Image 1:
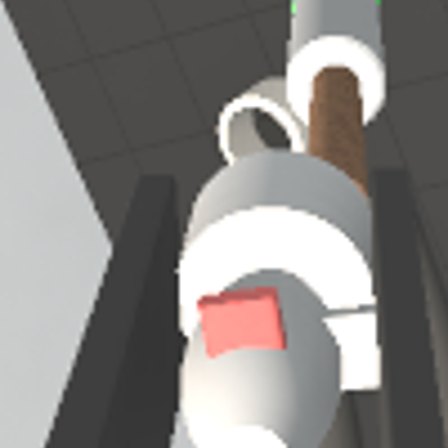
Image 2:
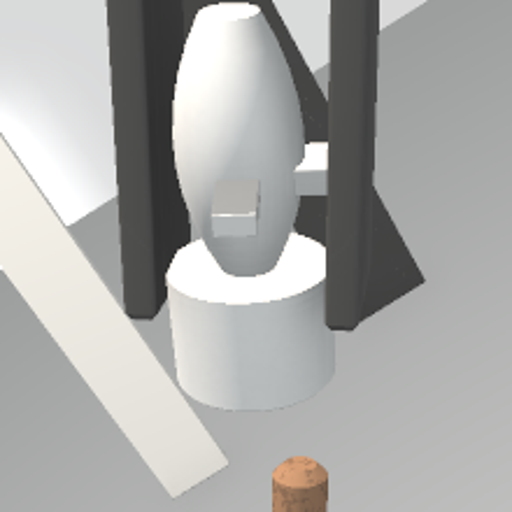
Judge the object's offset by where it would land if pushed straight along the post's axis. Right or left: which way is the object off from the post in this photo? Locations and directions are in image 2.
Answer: It's off to the left.

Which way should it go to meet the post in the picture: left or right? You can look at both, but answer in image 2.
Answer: Right

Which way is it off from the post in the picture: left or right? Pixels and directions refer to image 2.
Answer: Left

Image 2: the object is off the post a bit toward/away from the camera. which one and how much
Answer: away, 1.7 mm

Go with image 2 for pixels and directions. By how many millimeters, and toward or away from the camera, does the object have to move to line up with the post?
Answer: 1.7 mm toward the camera.

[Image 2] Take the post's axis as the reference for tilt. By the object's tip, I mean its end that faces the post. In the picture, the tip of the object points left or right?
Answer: right

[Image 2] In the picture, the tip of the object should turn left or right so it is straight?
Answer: left

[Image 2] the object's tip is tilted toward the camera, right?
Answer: no
